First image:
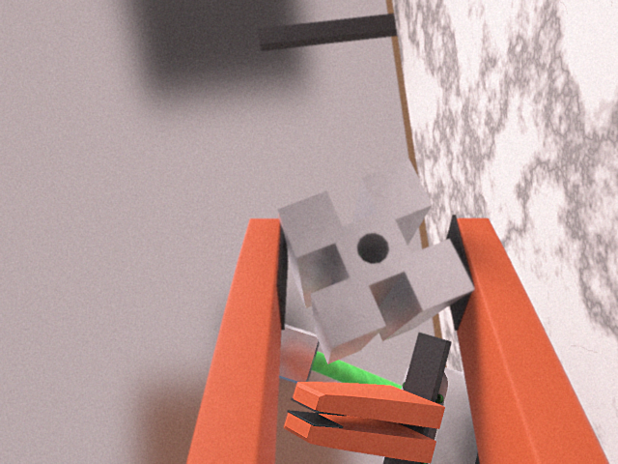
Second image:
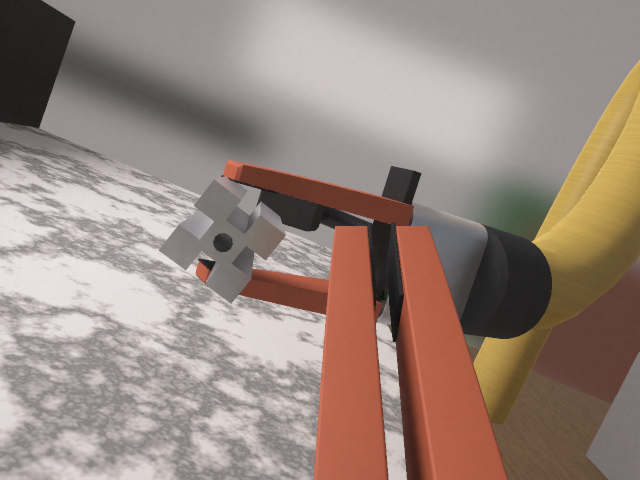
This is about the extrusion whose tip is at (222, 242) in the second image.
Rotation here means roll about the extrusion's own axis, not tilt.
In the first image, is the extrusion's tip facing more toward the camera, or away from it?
away

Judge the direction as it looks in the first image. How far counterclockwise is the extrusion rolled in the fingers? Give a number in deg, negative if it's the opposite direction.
22

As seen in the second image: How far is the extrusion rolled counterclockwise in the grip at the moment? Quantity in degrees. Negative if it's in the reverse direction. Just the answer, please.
-22

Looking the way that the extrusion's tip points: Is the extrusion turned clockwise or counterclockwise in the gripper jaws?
counterclockwise

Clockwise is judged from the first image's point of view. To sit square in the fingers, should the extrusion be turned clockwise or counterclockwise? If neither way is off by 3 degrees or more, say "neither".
clockwise
